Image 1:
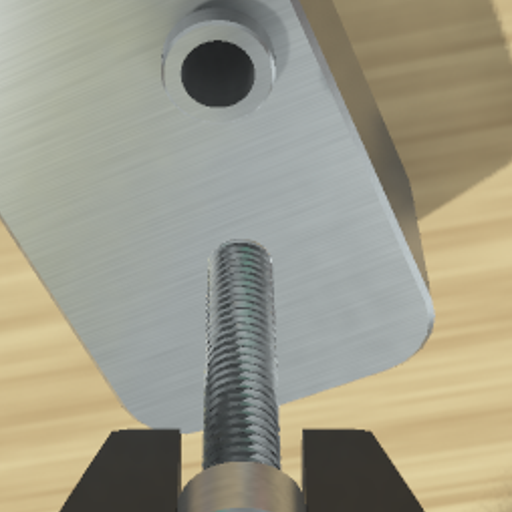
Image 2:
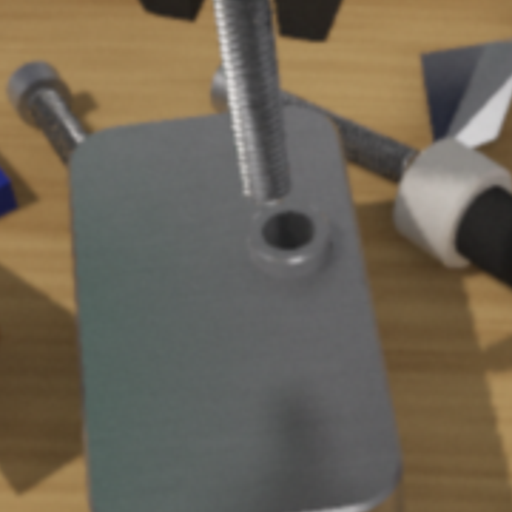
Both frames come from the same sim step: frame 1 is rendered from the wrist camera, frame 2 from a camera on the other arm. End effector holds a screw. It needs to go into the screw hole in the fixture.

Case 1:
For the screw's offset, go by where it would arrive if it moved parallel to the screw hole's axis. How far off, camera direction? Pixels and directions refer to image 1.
13.6 mm too far from the camera.

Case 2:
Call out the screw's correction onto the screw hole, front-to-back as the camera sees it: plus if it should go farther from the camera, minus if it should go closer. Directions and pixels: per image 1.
-13.6 mm

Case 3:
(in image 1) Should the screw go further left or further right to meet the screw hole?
left
